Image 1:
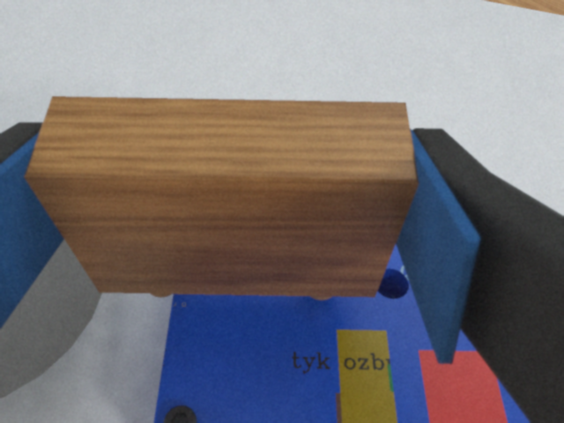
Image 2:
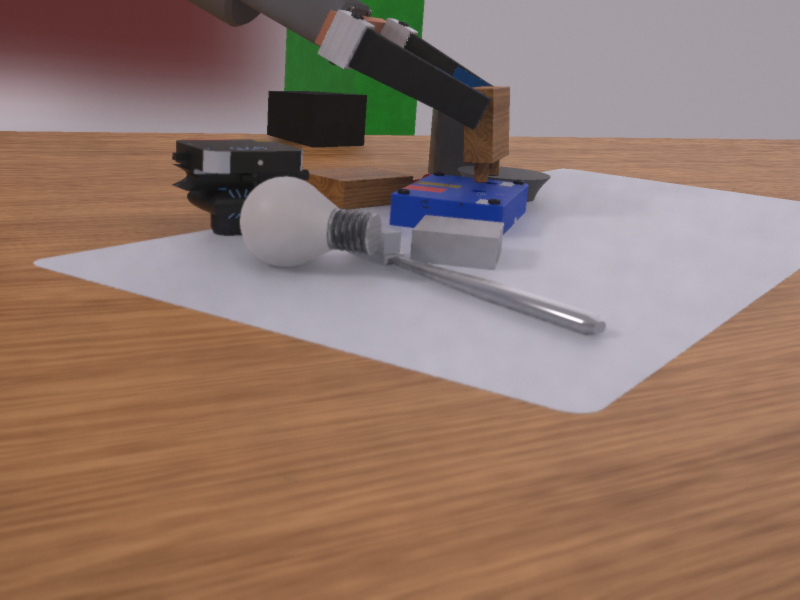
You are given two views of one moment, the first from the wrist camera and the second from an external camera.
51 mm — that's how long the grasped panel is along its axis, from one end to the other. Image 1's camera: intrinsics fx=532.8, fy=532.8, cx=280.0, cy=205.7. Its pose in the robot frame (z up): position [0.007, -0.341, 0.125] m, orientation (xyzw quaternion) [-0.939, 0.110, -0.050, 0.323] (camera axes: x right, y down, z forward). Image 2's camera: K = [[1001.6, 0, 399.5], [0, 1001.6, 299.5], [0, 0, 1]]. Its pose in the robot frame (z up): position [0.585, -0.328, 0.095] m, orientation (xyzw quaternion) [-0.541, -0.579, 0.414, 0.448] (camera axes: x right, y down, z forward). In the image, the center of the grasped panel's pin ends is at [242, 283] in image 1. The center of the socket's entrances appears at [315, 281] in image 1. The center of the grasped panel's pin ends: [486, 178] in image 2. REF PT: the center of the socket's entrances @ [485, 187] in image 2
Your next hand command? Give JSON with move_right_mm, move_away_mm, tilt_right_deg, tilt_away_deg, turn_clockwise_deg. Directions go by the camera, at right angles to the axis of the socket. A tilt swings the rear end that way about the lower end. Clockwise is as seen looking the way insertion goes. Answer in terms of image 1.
{"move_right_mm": 16.9, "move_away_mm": 2.7, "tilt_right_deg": 0, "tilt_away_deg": 5, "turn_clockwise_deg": 0}
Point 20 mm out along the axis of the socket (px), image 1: [322, 232]
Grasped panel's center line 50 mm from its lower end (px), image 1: [225, 139]
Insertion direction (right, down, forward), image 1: [-0.02, 0.62, 0.79]
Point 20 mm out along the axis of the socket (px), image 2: [488, 150]
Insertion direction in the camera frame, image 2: [-0.07, 0.96, 0.26]
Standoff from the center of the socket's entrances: 2 mm
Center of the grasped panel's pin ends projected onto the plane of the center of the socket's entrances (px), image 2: [486, 182]
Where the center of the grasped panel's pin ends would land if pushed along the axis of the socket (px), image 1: [242, 289]

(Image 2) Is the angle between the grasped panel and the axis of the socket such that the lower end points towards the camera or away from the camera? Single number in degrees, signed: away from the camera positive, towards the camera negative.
-1

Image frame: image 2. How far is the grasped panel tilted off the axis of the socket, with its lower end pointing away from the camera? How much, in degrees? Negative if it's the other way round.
-1
